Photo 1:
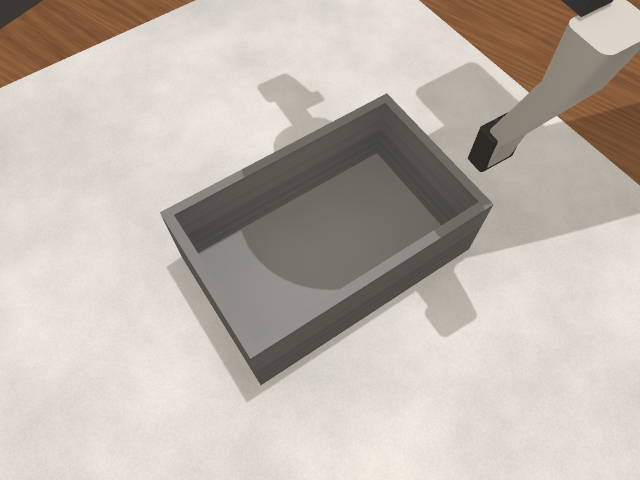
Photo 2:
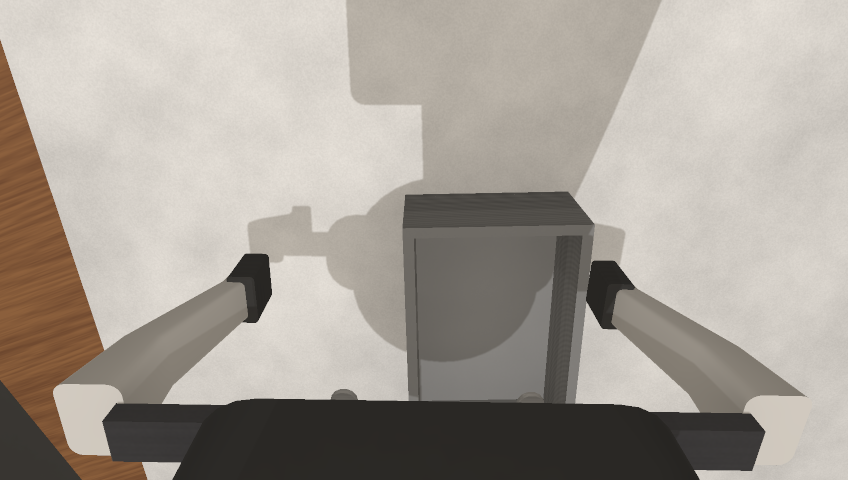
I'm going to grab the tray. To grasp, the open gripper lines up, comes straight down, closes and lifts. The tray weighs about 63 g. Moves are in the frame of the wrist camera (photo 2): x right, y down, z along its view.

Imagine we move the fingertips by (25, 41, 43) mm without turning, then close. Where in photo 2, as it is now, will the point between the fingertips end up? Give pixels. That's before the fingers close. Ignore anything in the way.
(492, 375)

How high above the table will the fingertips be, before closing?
44 mm

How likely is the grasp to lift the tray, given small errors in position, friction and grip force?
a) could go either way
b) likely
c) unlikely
c
